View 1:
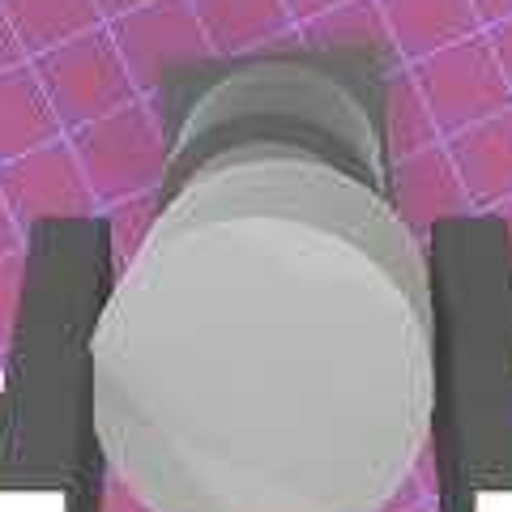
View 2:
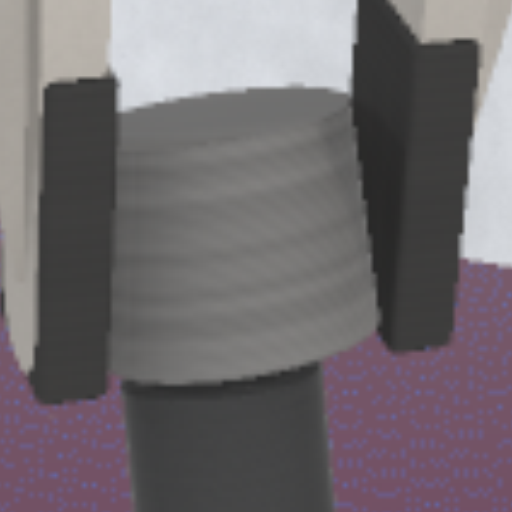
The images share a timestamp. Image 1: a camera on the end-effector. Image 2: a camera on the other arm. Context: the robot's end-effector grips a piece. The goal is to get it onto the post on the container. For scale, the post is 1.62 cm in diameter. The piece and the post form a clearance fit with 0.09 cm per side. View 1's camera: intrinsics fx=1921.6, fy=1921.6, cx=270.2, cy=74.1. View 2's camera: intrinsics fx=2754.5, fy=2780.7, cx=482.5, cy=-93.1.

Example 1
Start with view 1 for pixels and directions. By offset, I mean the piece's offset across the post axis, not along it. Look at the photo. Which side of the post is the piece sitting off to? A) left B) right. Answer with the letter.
B
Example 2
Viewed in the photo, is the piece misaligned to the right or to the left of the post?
Right
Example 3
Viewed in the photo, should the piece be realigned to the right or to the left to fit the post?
Left
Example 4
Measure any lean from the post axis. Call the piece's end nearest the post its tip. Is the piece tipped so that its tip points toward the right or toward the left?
Its tip points toward the right.
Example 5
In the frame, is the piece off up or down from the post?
down
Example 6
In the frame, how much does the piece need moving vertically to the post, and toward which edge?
0.9 mm, toward the top edge
